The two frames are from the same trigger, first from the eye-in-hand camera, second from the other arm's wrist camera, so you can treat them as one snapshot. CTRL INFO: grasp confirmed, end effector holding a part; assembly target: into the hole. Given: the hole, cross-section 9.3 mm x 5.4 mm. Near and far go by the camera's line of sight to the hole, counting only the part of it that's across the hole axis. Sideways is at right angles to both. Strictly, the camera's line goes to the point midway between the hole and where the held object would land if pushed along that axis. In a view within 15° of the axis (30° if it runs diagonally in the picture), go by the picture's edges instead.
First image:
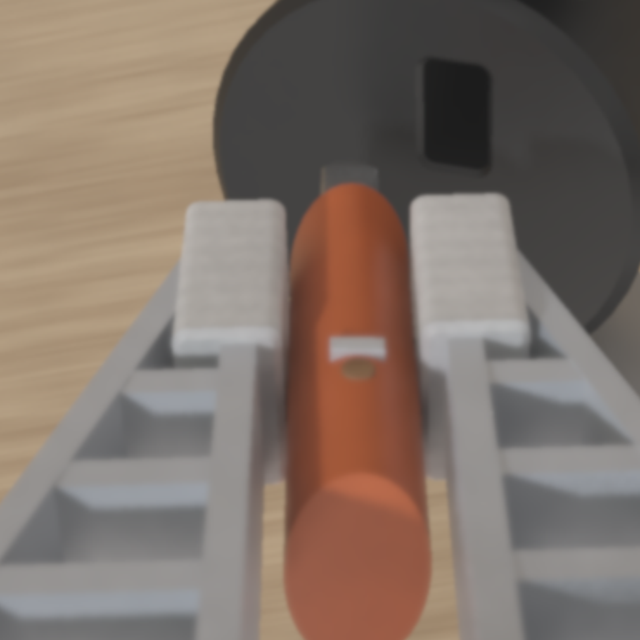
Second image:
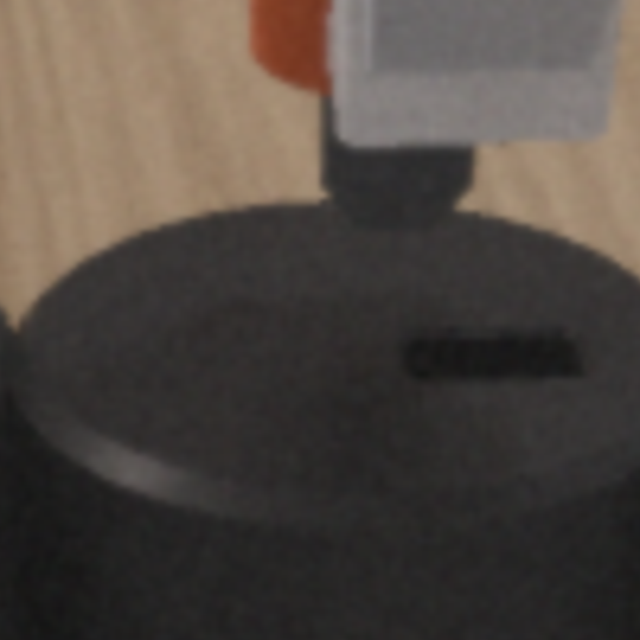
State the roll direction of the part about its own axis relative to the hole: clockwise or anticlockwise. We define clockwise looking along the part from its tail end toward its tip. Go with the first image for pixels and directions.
Clockwise
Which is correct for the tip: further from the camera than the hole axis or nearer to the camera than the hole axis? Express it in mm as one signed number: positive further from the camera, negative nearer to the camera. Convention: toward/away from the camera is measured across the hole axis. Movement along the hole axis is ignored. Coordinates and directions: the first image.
7.9
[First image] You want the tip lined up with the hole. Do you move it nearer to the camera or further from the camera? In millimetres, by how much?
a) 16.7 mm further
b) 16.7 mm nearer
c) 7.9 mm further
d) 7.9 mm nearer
d
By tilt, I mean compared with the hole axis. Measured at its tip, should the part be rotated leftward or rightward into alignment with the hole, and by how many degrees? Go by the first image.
Rightward, 19°
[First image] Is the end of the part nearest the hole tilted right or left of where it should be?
left
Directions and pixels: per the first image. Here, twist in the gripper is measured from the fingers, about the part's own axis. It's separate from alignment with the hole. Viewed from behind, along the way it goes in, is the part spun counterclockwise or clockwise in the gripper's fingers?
clockwise
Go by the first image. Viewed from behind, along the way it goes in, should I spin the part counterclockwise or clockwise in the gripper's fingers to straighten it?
counterclockwise
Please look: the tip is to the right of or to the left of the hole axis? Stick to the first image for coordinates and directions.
Left
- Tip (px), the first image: (347, 184)
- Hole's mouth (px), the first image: (453, 117)
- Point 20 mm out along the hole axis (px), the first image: (365, 246)
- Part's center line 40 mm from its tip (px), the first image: (356, 531)
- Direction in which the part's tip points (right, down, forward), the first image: [-0.02, -0.55, 0.84]
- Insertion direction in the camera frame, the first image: [0.35, -0.50, 0.79]
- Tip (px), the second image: (393, 215)
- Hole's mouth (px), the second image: (493, 352)
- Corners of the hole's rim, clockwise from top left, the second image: (401, 331), (571, 328), (588, 373), (412, 377)
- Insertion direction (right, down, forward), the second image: [0.00, 0.90, 0.44]
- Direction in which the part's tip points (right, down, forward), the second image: [0.01, 0.67, 0.74]
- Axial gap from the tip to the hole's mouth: 4.8 mm
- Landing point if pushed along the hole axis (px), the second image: (391, 294)
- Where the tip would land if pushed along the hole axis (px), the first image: (368, 156)
